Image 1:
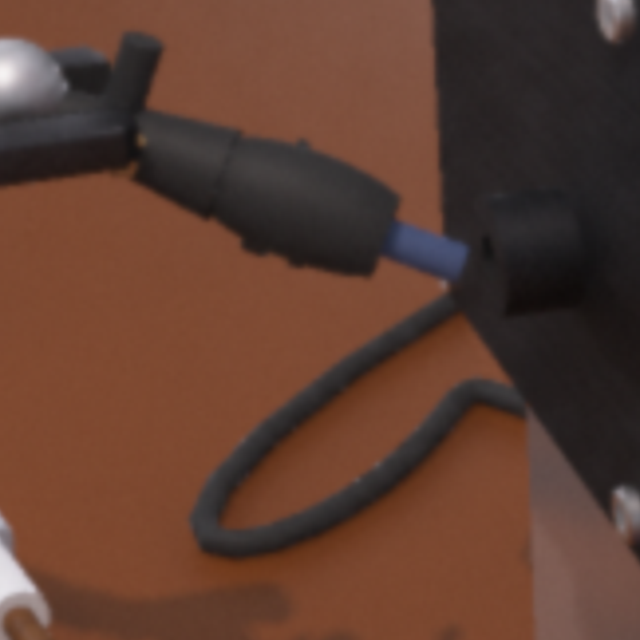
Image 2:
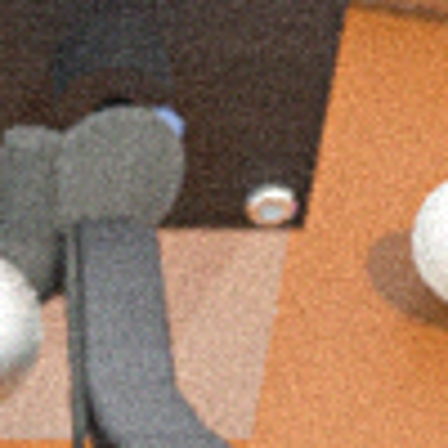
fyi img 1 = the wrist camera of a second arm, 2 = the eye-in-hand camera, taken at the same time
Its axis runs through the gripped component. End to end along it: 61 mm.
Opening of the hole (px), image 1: (488, 257)
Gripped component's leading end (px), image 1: (462, 266)
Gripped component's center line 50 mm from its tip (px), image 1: (50, 109)
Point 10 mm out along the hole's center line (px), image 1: (403, 269)
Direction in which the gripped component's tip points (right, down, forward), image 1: [0.92, 0.34, -0.18]
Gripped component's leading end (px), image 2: (163, 127)
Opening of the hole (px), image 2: (115, 113)
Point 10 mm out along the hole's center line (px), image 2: (121, 171)
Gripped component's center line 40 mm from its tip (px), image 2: (31, 258)
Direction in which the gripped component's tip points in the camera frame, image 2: [0.39, -0.26, 0.88]
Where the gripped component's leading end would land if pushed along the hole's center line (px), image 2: (159, 102)
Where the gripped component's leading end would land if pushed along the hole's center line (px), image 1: (501, 260)

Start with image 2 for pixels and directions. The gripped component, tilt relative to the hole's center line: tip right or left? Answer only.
Right

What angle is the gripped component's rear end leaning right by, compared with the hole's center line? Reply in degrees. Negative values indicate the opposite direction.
-19

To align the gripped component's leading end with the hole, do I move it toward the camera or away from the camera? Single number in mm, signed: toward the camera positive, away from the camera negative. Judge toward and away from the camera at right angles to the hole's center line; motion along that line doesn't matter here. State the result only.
-1

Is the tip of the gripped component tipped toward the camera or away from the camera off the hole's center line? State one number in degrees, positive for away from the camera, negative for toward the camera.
26
